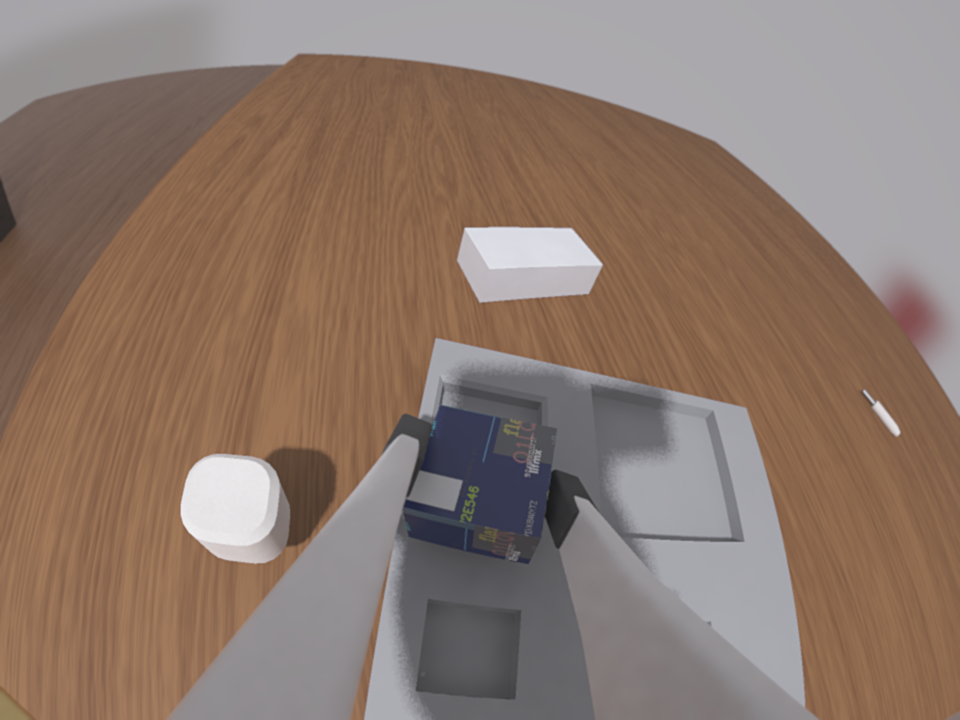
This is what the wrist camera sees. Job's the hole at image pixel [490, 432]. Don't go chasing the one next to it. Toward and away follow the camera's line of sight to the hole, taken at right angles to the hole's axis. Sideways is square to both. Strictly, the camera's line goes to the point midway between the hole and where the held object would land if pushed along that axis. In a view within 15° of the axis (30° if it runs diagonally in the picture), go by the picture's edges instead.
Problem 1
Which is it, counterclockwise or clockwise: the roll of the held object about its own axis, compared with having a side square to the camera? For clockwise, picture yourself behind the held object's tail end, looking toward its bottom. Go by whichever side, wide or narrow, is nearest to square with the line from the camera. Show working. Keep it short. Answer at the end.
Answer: Across its bottom, its midline runs from (425, 487) to (537, 511)
Square to the camera, that would run from (424, 491) to (538, 506)
So it's rolled about 6° clockwise
Answer: Clockwise
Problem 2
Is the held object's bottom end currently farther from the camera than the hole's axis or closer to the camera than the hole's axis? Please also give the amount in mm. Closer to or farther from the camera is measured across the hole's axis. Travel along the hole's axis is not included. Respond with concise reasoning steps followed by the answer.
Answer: Bottom at (481, 500), hole at (490, 432)
Gap along the axis ≈ 5.9 mm
Pushed straight in, it lands at (477, 506)
Its miss has a component of 71.7 px closer to the camera
Scale that way ≈ 2.3 px/mm
Offset = 71.7 / 2.3 = 31.2 mm
Answer: 31.2 mm closer
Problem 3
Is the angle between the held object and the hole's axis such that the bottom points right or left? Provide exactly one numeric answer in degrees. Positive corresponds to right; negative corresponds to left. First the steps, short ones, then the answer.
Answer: Bottom at (481, 500)
20 mm back along its center line: (485, 470)
If it were straight, that would be at (495, 474)
The difference has a component of 11.5 px left
At about 3.28 px/mm, that's 11.5 / 3.28 = 3.5 mm
Its tail end leans asin(3.5 / 20) = 10° that way, so its bottom points right
Answer: 10
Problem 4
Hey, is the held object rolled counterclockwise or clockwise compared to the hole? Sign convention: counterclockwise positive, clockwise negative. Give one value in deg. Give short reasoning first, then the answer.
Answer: Across its bottom, its midline runs from (425, 487) to (537, 511)
Matched to the hole, that would run from (423, 493) to (538, 504)
So it's rolled about 8° clockwise
Answer: -8
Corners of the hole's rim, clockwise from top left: (443, 379), (543, 399), (543, 491), (427, 471)
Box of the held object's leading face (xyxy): [408, 442, 545, 564]
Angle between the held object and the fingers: 54°
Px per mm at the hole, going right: 2.5
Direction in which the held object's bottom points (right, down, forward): [-0.06, 0.71, 0.70]
